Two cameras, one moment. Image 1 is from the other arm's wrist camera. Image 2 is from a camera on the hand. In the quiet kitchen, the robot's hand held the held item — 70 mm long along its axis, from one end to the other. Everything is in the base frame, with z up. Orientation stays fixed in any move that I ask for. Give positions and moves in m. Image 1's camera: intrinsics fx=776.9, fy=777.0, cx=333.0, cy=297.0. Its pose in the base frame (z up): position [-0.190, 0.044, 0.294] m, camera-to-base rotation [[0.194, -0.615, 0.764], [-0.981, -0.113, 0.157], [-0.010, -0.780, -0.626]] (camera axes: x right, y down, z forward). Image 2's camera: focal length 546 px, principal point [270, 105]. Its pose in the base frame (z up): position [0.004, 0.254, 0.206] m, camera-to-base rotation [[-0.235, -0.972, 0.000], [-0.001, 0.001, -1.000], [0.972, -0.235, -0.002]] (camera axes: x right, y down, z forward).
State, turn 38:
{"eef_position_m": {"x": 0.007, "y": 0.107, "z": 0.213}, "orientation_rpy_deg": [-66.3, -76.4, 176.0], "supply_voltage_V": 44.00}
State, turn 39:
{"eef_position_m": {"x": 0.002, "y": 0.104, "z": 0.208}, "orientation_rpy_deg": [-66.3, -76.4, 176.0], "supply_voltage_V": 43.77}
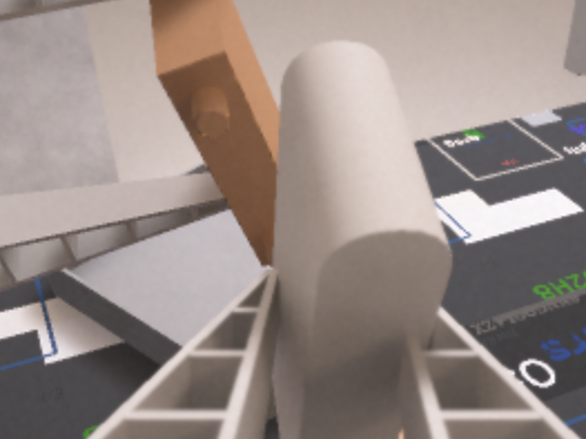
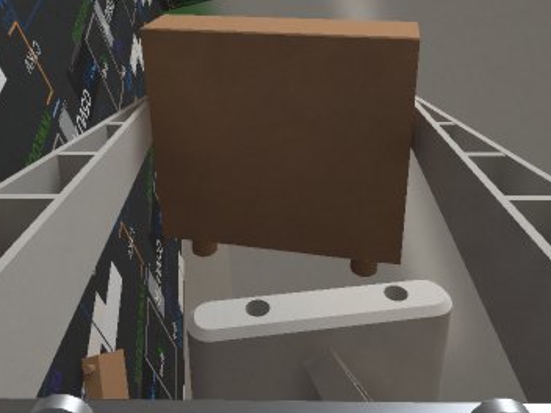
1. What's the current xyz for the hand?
{"x": 0.002, "y": 0.104, "z": 0.208}
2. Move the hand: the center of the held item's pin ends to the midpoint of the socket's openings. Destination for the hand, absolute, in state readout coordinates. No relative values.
{"x": -0.021, "y": 0.082, "z": 0.219}
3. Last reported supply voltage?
43.77 V
